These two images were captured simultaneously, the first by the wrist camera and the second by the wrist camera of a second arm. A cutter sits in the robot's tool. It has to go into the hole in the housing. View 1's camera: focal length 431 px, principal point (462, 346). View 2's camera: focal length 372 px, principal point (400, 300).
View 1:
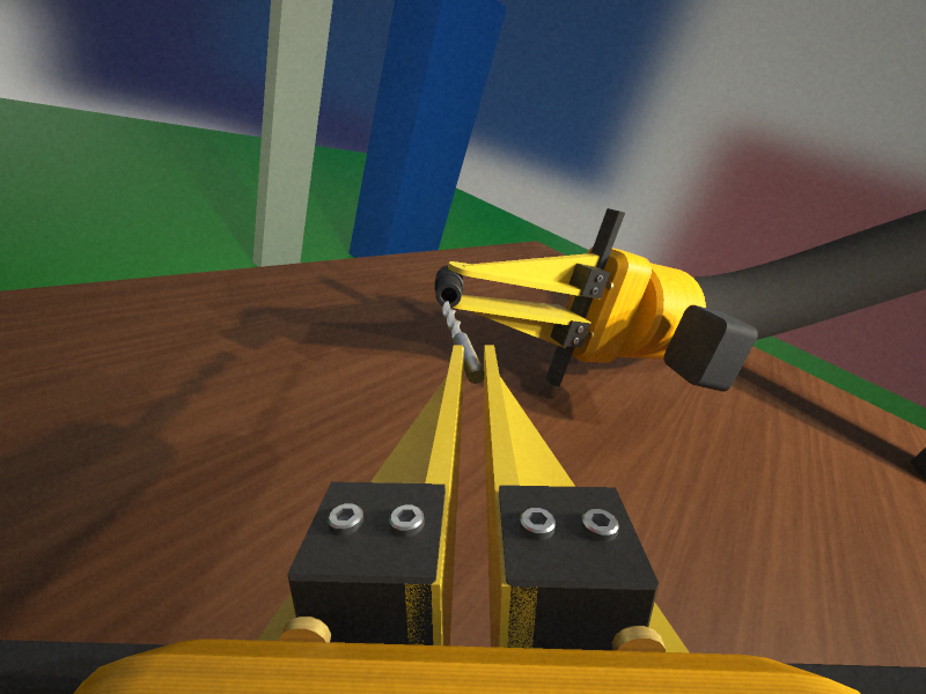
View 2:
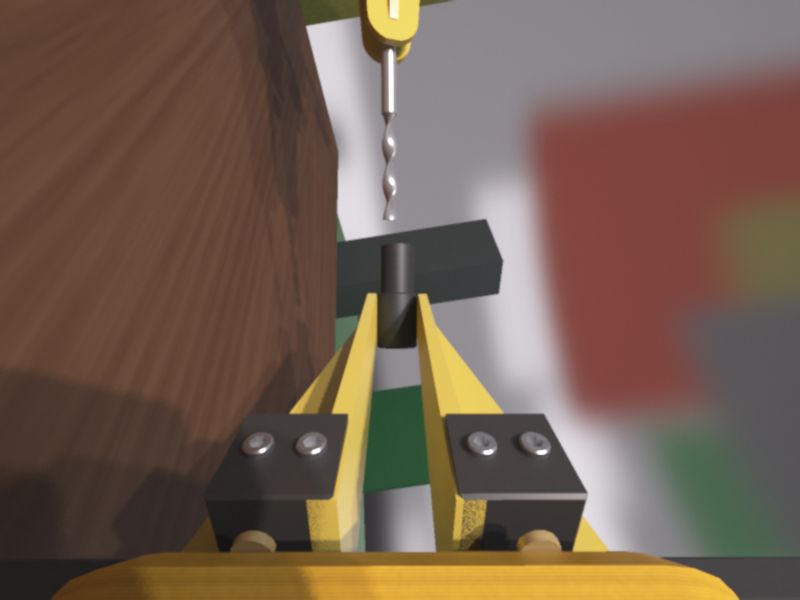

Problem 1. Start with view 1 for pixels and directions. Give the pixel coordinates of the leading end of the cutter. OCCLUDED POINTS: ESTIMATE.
(446, 306)
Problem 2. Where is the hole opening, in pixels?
(448, 295)
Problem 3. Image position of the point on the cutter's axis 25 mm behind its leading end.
(454, 325)
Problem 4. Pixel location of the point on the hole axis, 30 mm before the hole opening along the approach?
(448, 312)
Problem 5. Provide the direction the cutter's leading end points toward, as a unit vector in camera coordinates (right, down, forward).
[-0.17, -0.40, 0.90]
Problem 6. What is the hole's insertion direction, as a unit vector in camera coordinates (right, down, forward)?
[-0.02, -0.36, 0.93]
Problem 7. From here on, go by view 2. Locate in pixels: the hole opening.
(397, 245)
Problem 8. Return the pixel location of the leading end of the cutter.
(389, 219)
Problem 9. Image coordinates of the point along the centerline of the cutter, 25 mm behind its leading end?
(389, 155)
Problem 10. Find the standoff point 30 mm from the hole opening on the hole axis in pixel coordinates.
(397, 171)
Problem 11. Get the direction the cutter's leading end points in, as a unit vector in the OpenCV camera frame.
[0.01, 1.00, 0.09]
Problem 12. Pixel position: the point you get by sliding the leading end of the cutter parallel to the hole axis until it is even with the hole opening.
(389, 245)
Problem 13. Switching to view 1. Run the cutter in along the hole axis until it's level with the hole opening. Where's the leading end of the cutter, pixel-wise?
(447, 301)
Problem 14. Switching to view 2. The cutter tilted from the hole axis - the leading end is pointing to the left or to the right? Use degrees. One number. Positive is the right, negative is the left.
0.6
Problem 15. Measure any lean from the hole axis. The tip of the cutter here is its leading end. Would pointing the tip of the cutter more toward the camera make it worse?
No
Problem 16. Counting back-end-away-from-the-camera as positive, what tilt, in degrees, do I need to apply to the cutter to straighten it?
8.8 degrees
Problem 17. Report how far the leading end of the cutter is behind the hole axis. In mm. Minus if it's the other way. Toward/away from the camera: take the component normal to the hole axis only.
0.2
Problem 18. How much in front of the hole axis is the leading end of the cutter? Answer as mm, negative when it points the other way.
-0.2
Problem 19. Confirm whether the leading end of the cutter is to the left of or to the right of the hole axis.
Left
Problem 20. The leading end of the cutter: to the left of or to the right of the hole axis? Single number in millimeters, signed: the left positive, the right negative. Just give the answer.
2.9
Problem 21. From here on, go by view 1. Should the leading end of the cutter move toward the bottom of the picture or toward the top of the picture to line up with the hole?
Up
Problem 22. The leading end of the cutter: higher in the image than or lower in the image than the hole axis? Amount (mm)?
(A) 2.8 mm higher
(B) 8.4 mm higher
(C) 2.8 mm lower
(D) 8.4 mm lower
C
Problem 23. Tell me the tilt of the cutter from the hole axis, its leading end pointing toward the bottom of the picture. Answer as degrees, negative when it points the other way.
-2.7
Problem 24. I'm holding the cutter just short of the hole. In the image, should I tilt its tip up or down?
Down
